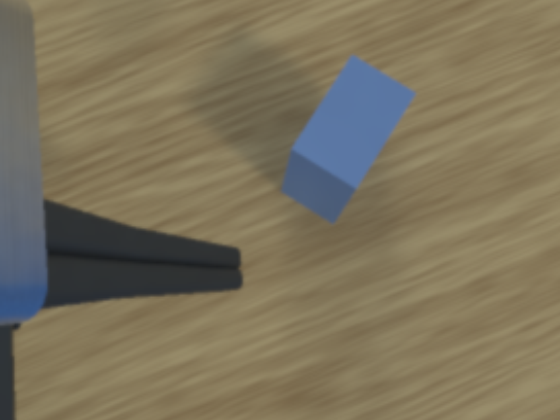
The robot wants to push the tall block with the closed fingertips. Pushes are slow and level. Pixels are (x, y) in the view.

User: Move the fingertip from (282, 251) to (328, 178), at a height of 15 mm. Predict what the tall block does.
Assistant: It slides along with almost no turn.
